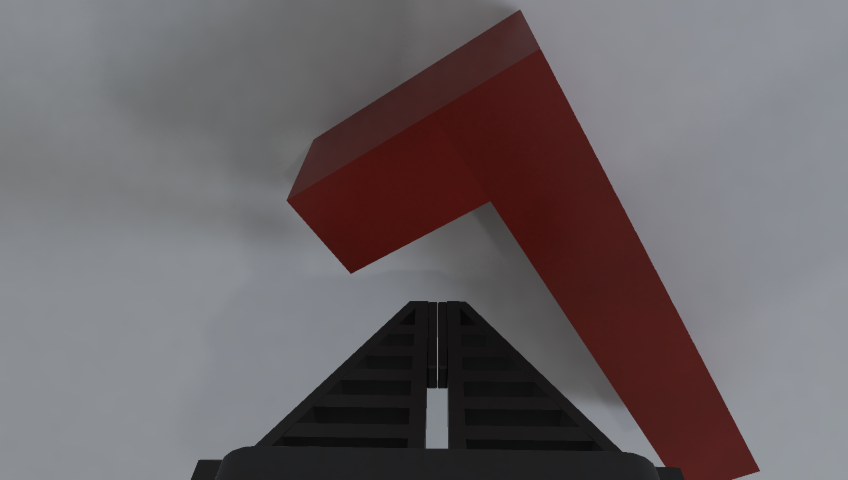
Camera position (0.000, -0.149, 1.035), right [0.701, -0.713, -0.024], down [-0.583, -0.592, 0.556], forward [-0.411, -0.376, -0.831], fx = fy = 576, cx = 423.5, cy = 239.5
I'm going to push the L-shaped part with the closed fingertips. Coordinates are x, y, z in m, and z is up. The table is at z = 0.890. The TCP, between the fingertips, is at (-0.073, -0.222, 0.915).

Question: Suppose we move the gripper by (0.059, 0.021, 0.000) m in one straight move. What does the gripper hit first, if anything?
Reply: The L-shaped part

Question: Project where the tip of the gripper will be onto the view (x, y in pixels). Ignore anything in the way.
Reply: (565, 114)

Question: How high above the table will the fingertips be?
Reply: 0.025 m

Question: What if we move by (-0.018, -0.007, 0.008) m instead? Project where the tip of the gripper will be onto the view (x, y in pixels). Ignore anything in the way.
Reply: (409, 378)
